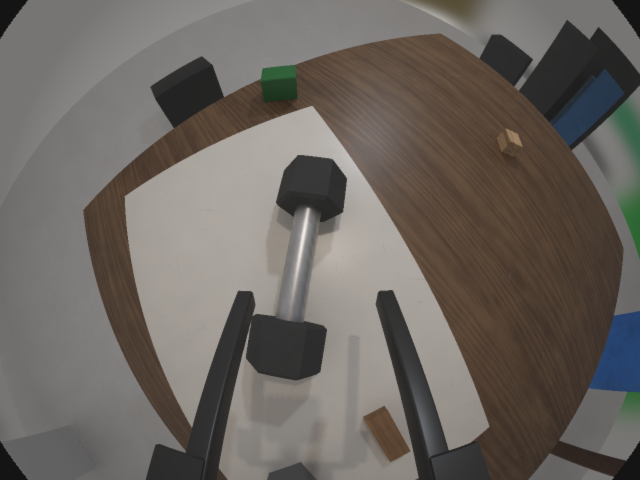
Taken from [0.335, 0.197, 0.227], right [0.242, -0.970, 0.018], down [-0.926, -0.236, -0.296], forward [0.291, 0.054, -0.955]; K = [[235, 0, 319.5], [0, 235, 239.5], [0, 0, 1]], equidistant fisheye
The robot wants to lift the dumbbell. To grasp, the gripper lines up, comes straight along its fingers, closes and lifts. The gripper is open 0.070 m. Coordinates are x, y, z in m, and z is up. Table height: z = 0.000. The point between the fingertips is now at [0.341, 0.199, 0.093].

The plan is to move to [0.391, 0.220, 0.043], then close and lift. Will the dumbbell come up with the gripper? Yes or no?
No

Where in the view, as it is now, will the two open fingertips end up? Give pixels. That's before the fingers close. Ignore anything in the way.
[263, 236] and [347, 236]

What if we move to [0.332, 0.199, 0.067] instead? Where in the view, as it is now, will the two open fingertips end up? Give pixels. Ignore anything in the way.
[261, 312] and [363, 312]

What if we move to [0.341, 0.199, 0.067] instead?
[264, 299] and [366, 299]

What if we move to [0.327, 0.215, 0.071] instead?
[234, 312] and [338, 314]

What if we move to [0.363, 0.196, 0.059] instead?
[278, 272] and [374, 271]

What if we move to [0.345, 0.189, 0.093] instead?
[273, 295] and [393, 293]

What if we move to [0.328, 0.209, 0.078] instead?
[241, 314] and [350, 316]

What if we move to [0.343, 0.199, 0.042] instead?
[271, 298] and [360, 298]

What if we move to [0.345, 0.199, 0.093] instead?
[256, 292] and [377, 291]
